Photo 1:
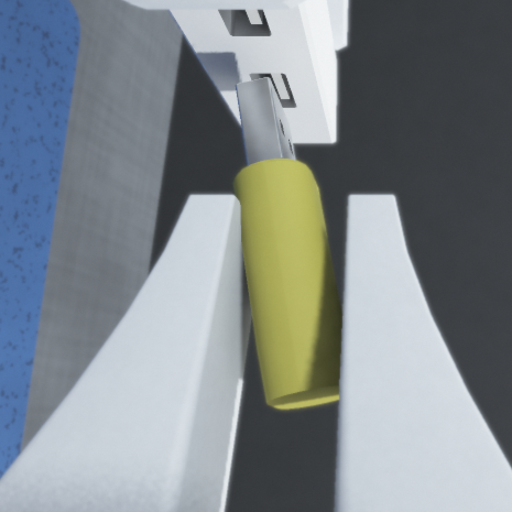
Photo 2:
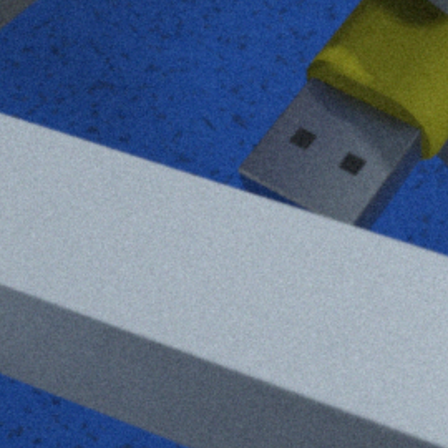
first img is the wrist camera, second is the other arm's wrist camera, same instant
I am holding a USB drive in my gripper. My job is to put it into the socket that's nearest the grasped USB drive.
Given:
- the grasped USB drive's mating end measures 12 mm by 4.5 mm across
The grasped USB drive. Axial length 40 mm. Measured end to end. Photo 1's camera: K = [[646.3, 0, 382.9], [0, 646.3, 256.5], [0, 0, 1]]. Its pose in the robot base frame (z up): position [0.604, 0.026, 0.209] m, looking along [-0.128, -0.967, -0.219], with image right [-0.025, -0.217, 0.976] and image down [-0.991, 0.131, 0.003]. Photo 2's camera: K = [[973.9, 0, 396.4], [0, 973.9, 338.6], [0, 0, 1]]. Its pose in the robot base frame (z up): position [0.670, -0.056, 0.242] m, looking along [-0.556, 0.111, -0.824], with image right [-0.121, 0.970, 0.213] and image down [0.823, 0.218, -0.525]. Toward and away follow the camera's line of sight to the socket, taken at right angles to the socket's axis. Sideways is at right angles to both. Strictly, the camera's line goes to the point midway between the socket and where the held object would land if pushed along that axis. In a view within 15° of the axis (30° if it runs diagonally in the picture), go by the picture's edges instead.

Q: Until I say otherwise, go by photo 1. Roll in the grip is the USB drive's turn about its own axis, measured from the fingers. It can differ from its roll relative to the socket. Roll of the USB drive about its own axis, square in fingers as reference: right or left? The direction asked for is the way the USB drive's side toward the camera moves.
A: left
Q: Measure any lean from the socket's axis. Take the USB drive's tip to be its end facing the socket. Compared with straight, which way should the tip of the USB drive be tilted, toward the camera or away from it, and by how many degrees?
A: Toward the camera, 12°
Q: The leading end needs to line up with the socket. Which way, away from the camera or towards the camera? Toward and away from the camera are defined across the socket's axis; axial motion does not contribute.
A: away
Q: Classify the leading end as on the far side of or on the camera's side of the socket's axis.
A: camera's side
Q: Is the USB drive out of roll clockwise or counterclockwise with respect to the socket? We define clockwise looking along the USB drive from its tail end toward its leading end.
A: counterclockwise
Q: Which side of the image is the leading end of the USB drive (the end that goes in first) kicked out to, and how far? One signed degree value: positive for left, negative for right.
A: 10°
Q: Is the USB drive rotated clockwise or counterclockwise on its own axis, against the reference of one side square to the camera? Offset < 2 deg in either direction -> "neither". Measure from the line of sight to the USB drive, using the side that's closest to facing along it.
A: counterclockwise
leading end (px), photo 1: (263,104)
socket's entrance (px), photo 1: (274,91)
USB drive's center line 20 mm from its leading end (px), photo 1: (286,241)
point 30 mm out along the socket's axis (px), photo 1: (269,295)
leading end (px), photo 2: (294,212)
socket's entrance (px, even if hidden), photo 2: (194,225)
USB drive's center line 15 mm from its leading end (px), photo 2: (385,93)
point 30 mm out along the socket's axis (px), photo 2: (338,28)
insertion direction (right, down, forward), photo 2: [-0.39, 0.75, -0.53]
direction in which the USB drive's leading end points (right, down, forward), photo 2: [-0.53, 0.79, -0.31]
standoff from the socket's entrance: 0.49 cm
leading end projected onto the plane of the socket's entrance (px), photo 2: (269,250)
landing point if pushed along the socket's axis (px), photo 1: (264,69)
